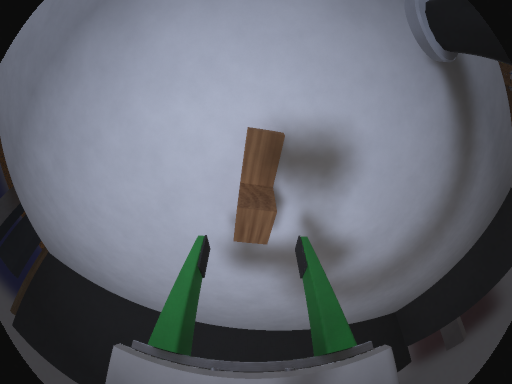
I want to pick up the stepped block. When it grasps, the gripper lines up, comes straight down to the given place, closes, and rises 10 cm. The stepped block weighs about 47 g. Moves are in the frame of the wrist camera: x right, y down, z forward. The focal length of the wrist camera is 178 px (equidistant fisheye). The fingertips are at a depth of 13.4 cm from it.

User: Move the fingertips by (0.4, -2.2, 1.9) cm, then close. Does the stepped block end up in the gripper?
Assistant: Yes.
